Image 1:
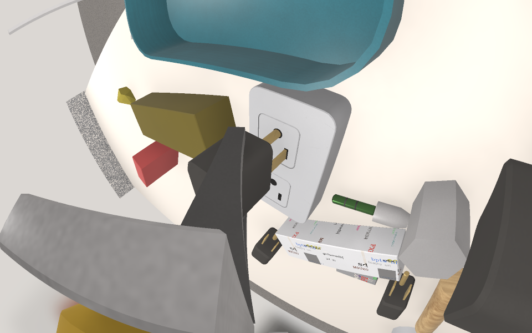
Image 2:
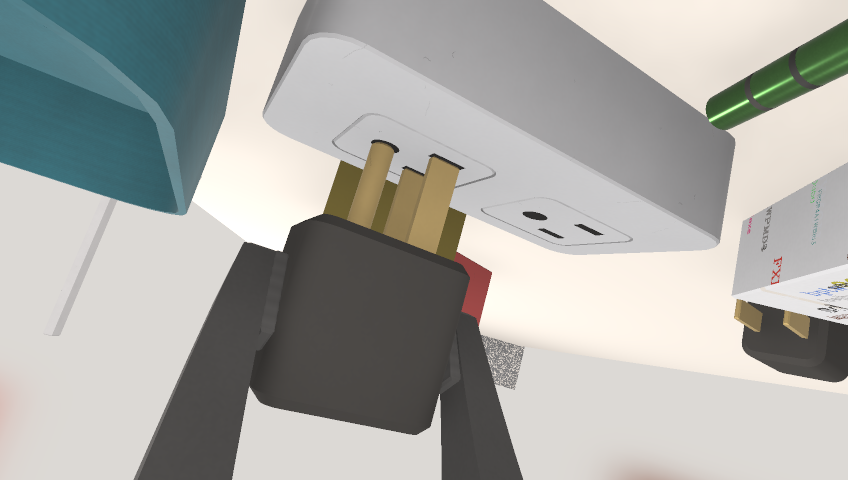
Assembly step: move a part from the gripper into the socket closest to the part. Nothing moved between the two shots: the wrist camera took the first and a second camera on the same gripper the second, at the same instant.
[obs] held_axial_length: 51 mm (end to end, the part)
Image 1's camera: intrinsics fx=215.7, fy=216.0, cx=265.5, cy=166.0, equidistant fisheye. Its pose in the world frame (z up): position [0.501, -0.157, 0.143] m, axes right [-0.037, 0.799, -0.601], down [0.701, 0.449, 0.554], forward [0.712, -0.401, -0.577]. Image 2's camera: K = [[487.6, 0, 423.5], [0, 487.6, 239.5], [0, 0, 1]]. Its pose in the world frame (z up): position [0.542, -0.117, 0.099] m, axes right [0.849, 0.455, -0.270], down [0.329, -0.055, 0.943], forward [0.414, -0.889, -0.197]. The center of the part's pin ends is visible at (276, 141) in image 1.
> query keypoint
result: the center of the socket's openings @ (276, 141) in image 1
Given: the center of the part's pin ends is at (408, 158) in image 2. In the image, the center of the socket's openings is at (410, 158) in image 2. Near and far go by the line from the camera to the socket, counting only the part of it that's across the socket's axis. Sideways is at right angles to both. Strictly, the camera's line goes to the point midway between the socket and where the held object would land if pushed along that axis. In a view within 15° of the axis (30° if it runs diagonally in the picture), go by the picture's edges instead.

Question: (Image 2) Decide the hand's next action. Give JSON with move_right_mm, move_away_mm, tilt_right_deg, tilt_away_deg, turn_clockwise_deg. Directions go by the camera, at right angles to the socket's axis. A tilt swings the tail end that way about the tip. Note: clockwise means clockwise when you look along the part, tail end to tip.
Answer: {"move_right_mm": 0.3, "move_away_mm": 0.1, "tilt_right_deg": 0, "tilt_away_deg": 0, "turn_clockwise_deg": 0}
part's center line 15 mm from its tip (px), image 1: (259, 156)
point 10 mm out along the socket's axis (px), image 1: (265, 151)
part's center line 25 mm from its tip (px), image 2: (372, 275)
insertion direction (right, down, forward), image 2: [0.27, -0.94, 0.20]
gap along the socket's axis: 0.2 mm
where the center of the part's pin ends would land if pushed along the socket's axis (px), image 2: (409, 157)
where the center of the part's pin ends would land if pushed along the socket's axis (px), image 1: (276, 141)
